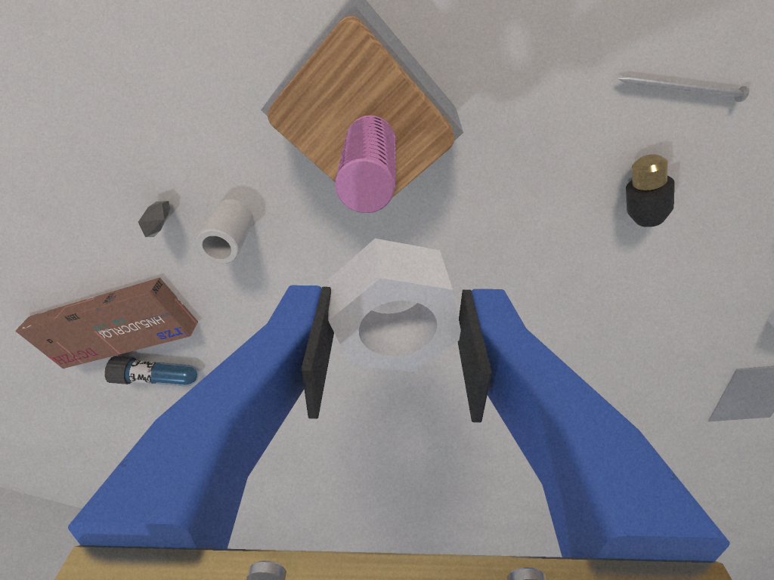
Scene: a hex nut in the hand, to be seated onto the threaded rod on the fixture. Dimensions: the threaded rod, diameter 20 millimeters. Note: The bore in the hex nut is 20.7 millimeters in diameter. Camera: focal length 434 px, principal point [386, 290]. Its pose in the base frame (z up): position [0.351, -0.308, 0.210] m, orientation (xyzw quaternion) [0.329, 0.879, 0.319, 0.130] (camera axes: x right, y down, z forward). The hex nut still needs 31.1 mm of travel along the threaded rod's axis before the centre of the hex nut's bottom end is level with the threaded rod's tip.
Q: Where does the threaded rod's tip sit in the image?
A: [364, 187]

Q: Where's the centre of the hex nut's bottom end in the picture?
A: [391, 288]

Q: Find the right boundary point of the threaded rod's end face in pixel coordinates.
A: [392, 190]

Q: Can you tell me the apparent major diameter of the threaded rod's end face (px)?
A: 56 px

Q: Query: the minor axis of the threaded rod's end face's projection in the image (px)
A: 51 px

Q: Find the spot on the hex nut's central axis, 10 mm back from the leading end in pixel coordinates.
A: [395, 311]

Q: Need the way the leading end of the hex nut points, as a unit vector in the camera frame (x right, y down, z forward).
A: [-0.10, -0.65, 0.75]

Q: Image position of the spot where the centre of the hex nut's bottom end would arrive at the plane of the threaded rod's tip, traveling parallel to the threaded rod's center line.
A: [392, 230]

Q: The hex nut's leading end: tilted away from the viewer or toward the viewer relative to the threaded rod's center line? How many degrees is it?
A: Toward, 0.1°

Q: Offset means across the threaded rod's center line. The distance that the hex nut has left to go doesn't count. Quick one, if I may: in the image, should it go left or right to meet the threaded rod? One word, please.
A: left

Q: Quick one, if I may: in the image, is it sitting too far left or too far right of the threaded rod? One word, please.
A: right

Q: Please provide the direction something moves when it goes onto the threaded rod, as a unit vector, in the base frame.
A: [0.00, 0.00, -1.00]

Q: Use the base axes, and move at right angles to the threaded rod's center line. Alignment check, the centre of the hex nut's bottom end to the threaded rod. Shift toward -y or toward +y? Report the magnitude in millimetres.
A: -y, 18.1 mm

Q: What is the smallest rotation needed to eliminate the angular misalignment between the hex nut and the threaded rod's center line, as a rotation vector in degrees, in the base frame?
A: [5, 5, 0]

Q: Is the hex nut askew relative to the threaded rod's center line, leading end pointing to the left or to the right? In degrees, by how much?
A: Left, 6.7°

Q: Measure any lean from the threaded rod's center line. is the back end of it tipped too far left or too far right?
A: right

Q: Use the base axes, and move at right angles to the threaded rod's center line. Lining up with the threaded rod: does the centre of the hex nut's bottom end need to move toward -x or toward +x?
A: -x

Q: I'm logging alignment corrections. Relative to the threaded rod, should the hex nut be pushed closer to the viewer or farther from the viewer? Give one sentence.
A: It should be pushed closer to the viewer.

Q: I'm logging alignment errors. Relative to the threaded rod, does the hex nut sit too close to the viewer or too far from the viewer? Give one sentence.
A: It sits too far from the viewer.

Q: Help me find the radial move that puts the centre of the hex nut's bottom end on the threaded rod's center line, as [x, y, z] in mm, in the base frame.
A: [-3.8, -18.1, 0.0]
